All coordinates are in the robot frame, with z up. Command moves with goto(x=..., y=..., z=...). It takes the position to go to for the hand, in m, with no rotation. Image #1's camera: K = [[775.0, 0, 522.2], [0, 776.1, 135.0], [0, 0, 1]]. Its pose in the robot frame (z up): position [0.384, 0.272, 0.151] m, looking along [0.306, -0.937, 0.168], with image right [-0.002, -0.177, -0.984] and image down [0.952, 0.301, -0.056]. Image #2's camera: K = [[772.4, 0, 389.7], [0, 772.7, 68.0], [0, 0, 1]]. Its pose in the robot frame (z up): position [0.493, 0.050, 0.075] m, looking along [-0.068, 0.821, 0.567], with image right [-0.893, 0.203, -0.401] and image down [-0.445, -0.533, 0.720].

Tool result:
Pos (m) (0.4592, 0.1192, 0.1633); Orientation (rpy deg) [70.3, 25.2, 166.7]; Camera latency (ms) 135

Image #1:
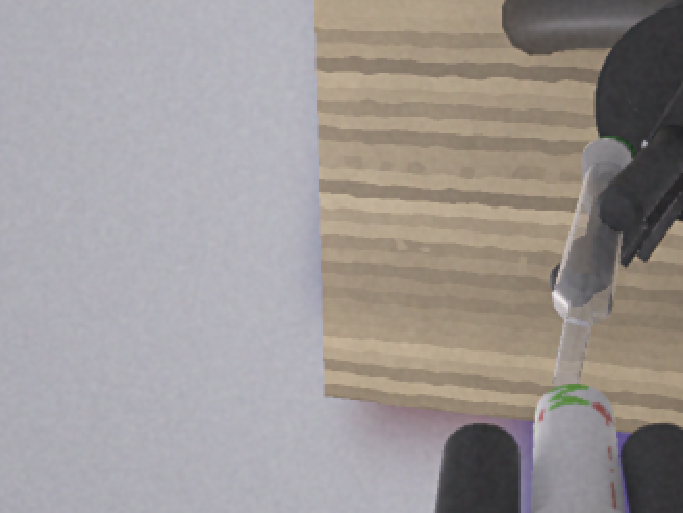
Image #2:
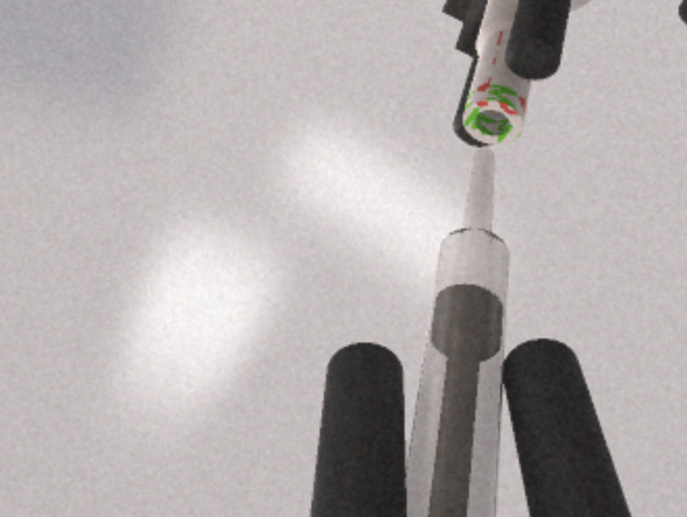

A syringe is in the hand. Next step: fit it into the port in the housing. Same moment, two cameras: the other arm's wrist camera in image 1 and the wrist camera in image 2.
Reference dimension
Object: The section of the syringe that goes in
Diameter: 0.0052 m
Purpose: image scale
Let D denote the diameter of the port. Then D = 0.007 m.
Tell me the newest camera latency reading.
135 ms
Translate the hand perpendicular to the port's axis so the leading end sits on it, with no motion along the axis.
goto(x=0.4595, y=0.1190, z=0.1621)
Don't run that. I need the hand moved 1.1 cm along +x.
goto(x=0.4702, y=0.1192, z=0.1633)
